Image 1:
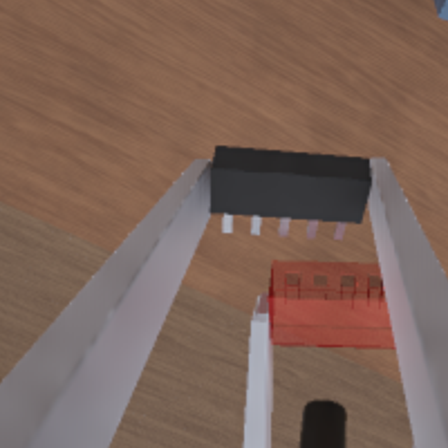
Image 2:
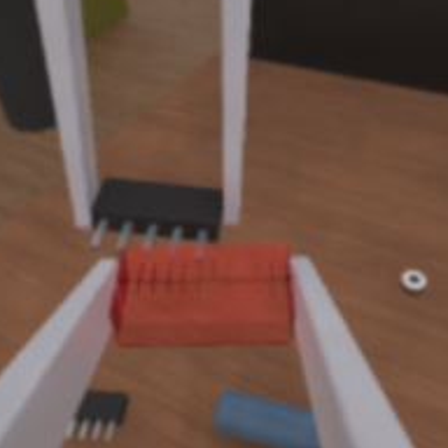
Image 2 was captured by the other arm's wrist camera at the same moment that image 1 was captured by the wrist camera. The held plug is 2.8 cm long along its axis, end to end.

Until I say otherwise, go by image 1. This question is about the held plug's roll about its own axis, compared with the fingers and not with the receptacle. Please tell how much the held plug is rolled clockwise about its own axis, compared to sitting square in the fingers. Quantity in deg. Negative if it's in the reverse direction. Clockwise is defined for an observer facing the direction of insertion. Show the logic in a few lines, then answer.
Across its leading end, its midline runs from (223, 229) to (341, 236)
Square in the fingers, that would run from (223, 227) to (341, 238)
So it's rolled about 2° anticlockwise
Final answer: -2
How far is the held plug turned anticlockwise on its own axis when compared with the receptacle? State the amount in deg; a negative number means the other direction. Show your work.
Across its leading end, its midline runs from (223, 229) to (341, 236)
Matched to the receptacle, that would run from (223, 226) to (341, 239)
So it's rolled about 3° anticlockwise
Final answer: +3
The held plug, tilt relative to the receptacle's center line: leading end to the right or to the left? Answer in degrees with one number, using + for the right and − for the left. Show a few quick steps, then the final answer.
Leading end at (283, 233)
20 mm back along its center line: (290, 183)
If it were straight, that would be at (281, 180)
The difference has a component of 9.1 px to the right
At about 3.73 px/mm, that's 9.1 / 3.73 = 2.4 mm
Its tail end leans asin(2.4 / 20) = 7° that way, so its leading end points to the left
Final answer: -7
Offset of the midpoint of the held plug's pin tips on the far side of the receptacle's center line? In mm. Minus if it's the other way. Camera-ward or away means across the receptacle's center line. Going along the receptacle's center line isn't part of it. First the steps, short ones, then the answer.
Image 1: leading end at (283, 233), receptacle at (348, 279)
Image 2: leading end at (145, 254), receptacle at (206, 260)
Let g be the gap along the axis, d the offset away from image 1's camera, and s the offset to the right in image 1
s ≈ -19.0 mm
In image 1 it looks 10.8 mm out along the axis: 0.61 g + 0.79 d + 0.08 s = 10.8
In image 2 it looks 1.1 mm out along the axis: 0.74 g - 0.67 d + 0.04 s = 1.1
Solving: g = 9.8 mm, d = 8.0 mm
Final answer: +8.0
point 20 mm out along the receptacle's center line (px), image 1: (351, 230)
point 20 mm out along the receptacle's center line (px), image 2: (208, 211)
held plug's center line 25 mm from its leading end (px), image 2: (163, 197)
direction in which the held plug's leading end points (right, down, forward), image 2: [-0.12, 0.67, -0.73]
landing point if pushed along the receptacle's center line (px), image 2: (141, 279)
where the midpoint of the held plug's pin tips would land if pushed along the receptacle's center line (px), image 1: (283, 256)
